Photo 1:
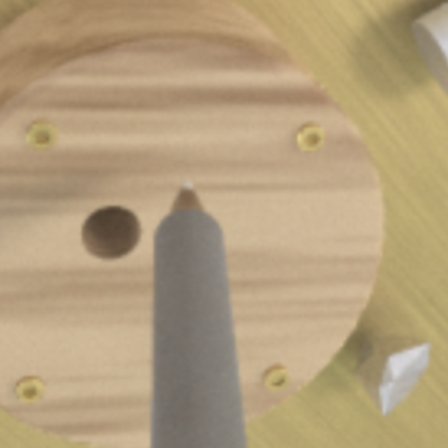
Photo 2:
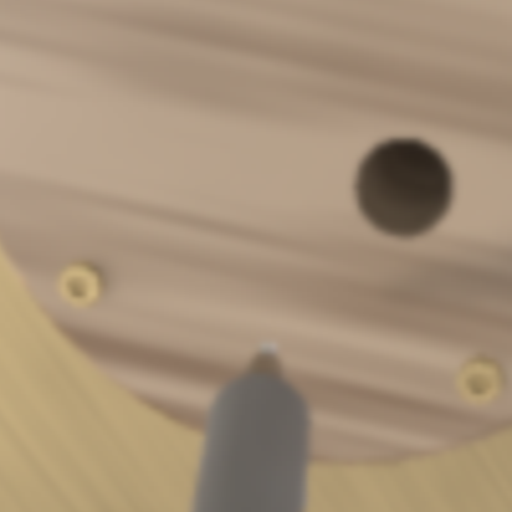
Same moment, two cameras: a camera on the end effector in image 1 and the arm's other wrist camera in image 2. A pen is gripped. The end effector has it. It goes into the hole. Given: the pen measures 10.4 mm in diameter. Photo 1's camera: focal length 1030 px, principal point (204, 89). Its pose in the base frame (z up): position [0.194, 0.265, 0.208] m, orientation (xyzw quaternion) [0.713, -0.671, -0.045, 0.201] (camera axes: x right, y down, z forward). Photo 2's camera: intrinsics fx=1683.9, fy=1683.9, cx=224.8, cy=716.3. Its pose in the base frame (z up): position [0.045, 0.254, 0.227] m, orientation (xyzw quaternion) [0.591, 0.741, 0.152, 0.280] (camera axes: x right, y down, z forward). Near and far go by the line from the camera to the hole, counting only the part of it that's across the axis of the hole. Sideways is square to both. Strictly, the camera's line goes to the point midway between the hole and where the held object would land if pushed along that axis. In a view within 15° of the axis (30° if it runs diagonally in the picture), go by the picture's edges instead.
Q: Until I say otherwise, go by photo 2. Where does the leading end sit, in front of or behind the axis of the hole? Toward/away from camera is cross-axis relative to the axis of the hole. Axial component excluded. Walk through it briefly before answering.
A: Photo 2: leading end at (268, 346), hole at (403, 188)
Photo 1: leading end at (186, 183), hole at (111, 233)
Let g be the gap along the axis, d the offset away from photo 2's camera, and s the offset to the right in photo 2
s ≈ -4.9 mm
In photo 2 it looks 21.1 mm out along the axis: 0.32 g + 0.95 d + 0.04 s = 21.1
In photo 1 it looks -4.7 mm out along the axis: 0.49 g - 0.73 d - 0.47 s = -4.7
Solving: g = 12.7 mm, d = 18.1 mm
So: behind
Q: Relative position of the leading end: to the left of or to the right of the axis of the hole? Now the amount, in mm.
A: left, 4.9 mm
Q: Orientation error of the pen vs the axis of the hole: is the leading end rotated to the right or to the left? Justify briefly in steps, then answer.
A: Leading end at (268, 346)
30 mm back along its center line: (253, 471)
If it were straight, that would be at (201, 465)
The difference has a component of 49.0 px to the right
At about 10.5 px/mm, that's 49.0 / 10.5 = 4.7 mm
Its rear end leans asin(4.7 / 30) = 9° that way, so its leading end points to the left
So: left
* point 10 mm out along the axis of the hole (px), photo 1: (118, 260)
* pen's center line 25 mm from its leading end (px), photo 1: (189, 259)
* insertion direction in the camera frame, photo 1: [-0.21, -0.35, 0.91]
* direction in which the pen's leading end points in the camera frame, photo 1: [-0.04, -0.35, 0.93]
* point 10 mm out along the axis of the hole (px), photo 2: (389, 217)
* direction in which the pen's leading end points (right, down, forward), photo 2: [0.07, -0.58, 0.81]
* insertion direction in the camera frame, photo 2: [0.24, -0.56, 0.80]
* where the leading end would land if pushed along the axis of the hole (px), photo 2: (292, 304)
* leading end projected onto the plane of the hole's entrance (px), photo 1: (172, 152)
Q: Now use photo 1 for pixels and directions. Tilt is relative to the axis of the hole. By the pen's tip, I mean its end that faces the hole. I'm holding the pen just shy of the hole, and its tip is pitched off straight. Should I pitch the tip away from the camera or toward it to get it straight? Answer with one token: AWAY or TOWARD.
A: TOWARD
